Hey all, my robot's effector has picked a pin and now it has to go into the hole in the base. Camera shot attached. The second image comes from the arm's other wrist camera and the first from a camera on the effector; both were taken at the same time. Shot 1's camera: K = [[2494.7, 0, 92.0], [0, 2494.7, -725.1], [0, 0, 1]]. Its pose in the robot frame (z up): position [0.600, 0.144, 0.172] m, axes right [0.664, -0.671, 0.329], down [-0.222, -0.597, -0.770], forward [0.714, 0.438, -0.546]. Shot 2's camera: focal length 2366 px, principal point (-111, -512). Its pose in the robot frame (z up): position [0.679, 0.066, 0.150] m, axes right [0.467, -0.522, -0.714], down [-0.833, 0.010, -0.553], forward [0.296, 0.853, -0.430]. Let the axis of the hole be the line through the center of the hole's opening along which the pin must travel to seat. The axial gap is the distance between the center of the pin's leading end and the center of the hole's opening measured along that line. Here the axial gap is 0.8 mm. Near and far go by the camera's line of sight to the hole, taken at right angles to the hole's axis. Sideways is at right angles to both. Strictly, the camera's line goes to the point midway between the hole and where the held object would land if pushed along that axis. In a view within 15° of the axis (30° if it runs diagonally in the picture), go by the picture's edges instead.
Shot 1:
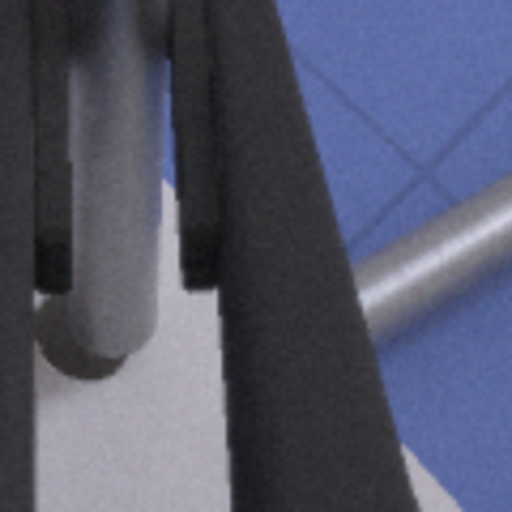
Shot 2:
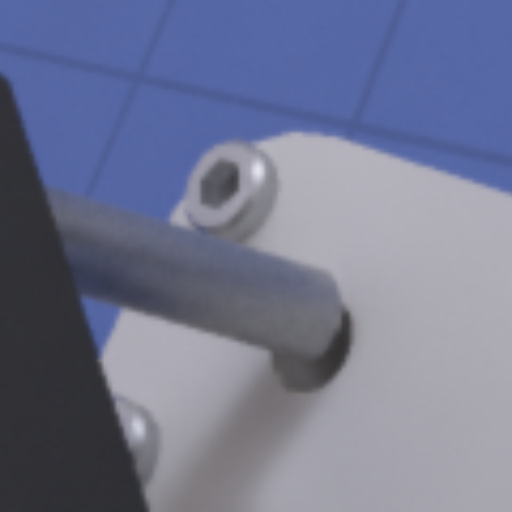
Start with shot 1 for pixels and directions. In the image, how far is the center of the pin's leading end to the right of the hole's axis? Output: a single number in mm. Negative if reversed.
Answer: 1.2
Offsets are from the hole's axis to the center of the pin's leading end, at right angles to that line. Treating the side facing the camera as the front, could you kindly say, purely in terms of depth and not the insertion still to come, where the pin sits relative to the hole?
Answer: Behind it
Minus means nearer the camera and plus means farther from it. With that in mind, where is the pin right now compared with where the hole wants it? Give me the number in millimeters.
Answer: +1.2 mm
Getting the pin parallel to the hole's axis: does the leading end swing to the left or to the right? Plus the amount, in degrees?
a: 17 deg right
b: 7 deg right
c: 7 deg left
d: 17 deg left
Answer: d
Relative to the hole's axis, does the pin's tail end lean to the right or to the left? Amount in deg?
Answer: left, 17 deg
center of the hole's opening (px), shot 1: (81, 332)
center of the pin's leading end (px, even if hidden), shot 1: (112, 322)
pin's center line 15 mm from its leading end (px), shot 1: (115, 160)
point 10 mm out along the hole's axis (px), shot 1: (139, 236)
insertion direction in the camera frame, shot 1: [-0.33, 0.77, 0.55]
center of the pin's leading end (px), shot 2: (323, 317)
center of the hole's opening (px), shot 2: (311, 343)
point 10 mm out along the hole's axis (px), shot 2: (199, 273)
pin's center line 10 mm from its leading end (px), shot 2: (173, 273)
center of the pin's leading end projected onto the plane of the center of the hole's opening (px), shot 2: (331, 323)
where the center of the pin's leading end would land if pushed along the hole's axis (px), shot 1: (107, 329)
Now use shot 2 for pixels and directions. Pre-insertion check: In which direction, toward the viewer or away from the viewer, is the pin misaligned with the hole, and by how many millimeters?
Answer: Toward the viewer, 0.6 mm
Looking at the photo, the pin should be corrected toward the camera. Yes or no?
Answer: No
